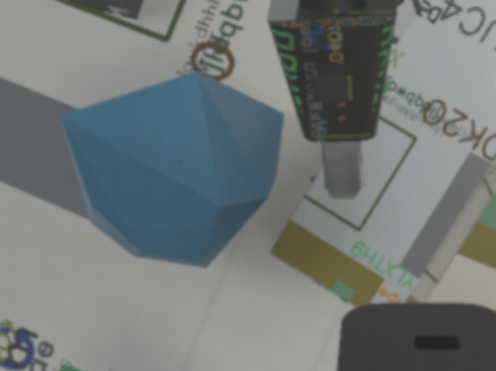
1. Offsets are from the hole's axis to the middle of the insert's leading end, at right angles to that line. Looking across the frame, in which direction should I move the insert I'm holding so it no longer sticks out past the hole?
To the right.

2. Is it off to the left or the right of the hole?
left

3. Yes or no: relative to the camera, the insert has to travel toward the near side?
Yes

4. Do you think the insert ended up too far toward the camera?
No

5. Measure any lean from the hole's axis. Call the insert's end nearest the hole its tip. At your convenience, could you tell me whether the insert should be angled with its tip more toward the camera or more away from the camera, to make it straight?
Toward

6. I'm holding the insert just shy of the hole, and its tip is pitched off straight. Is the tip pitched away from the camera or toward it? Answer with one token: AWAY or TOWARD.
AWAY
